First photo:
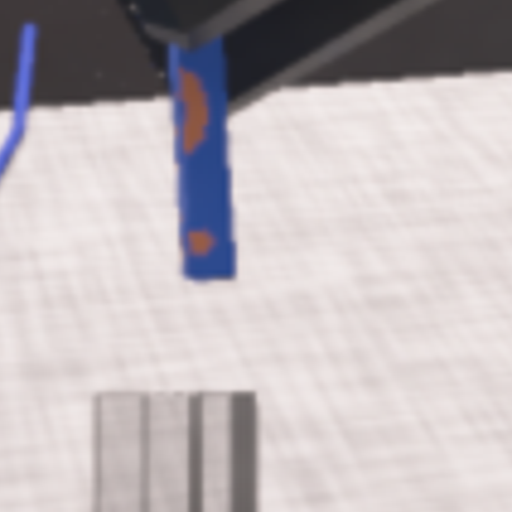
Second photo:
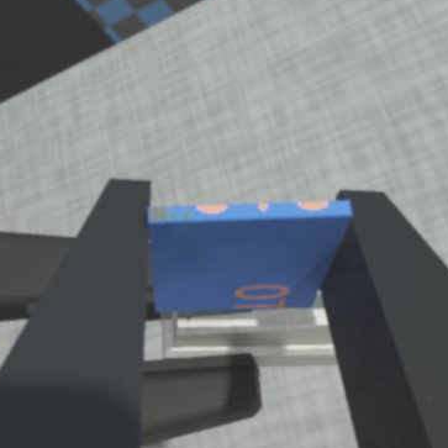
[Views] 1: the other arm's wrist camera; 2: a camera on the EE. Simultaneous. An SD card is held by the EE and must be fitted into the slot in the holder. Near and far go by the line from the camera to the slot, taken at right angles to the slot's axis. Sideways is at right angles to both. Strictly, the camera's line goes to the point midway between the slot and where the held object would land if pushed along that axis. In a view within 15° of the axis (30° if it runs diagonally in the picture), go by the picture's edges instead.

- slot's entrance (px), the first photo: (169, 393)
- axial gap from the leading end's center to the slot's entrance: 5.4 mm
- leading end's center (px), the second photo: (232, 304)
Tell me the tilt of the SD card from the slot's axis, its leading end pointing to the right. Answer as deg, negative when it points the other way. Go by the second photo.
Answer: 4
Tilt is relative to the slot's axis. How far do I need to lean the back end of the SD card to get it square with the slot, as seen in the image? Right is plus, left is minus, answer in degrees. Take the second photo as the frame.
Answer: 4°
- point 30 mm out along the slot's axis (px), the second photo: (304, 232)
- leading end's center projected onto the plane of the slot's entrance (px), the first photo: (208, 392)
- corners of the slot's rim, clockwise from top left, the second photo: (191, 296), (340, 293), (343, 308), (192, 311)
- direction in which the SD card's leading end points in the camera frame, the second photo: [0.07, 0.51, 0.86]
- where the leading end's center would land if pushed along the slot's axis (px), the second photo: (228, 314)
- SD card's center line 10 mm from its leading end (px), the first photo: (194, 78)
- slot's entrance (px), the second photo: (266, 302)
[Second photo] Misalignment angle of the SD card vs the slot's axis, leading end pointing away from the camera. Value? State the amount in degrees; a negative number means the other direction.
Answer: -1
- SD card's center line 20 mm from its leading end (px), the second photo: (241, 251)
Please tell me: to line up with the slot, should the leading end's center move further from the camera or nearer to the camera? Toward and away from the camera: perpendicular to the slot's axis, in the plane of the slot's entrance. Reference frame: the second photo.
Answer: further
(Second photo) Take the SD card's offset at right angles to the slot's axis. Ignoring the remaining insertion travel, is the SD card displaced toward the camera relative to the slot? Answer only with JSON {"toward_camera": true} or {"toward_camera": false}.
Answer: {"toward_camera": true}
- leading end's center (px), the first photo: (206, 279)
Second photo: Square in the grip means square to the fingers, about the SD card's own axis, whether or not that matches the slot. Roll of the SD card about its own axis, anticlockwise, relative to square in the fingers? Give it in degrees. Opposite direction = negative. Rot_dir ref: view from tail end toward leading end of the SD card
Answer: 4
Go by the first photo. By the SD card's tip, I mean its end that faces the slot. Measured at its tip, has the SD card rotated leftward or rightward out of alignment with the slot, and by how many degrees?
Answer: Rightward, 3°
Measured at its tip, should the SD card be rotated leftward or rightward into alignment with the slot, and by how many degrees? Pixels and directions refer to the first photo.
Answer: Leftward, 3°
